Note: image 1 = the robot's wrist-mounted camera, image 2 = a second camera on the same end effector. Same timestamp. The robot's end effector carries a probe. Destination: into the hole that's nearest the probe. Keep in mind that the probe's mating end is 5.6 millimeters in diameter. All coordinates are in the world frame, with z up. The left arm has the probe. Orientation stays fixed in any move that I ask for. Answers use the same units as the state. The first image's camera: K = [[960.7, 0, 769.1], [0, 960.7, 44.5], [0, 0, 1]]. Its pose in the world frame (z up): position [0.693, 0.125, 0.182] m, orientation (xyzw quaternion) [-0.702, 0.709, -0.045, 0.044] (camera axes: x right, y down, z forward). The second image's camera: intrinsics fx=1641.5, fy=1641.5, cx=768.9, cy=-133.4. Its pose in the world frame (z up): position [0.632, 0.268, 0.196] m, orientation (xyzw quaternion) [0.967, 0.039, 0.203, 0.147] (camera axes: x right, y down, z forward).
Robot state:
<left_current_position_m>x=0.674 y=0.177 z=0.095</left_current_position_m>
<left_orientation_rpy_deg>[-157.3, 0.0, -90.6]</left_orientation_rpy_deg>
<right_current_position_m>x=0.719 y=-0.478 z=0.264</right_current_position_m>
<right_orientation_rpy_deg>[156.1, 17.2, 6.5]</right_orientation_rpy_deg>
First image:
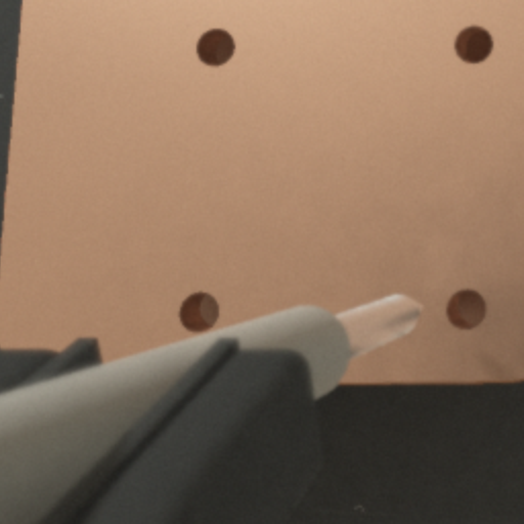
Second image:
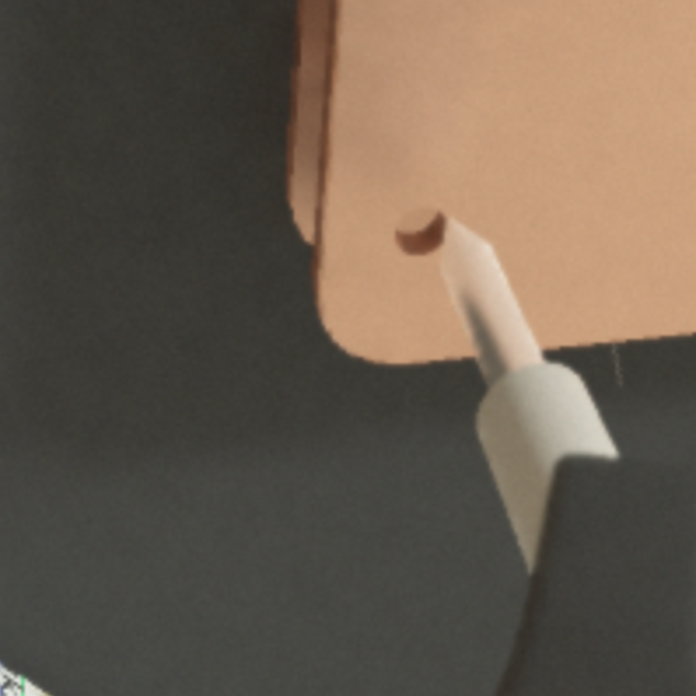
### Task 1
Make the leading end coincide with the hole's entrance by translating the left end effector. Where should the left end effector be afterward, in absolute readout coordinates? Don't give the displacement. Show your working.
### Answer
Now at x=0.674 y=0.177 z=0.095
Move by x=-0.001 y=-0.005 z=-0.007
x: 0.674 - 0.001 = 0.673
y: 0.177 - 0.005 = 0.172
z: 0.095 - 0.007 = 0.088
So: x=0.673 y=0.172 z=0.088
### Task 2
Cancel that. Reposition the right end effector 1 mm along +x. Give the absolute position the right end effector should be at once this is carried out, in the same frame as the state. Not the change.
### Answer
x=0.720 y=-0.478 z=0.264
